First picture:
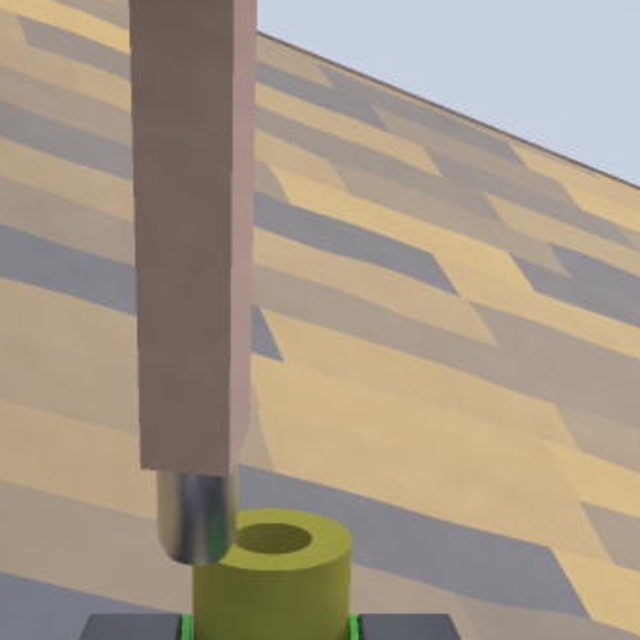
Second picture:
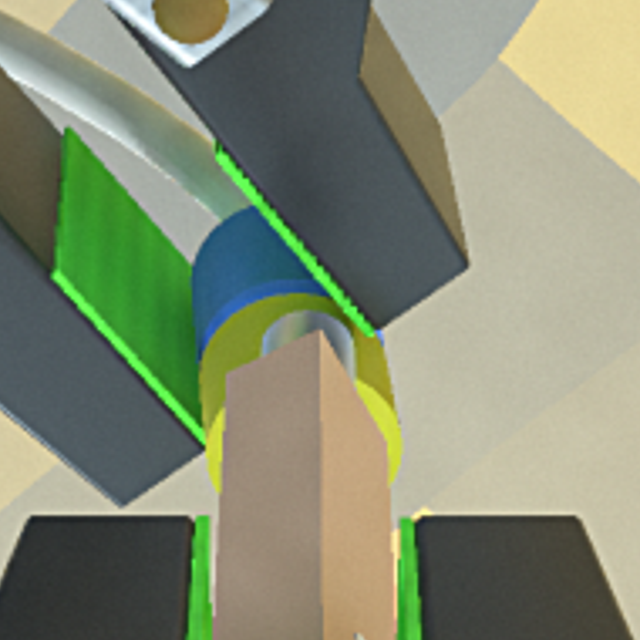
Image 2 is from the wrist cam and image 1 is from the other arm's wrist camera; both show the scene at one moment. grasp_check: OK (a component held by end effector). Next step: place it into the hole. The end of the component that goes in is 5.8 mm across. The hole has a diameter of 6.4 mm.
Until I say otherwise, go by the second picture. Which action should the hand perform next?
Swing the component's back end 4° right and 5° away from the camera, pivoting on its tip. Move the component 1 mm left and 9 mm away from the camera. Then guide it straight in.
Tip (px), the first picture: [197, 549]
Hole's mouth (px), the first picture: [272, 538]
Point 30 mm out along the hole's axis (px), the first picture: [277, 140]
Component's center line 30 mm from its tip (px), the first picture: [195, 135]
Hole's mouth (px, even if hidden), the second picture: [304, 452]
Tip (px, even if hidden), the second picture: [307, 345]
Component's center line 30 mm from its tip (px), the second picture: [307, 600]
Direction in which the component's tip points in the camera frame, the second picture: [0.00, -0.53, 0.85]
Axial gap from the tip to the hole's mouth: 2 mm
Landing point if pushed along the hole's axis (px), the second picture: [304, 327]
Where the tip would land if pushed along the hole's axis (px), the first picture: [197, 575]
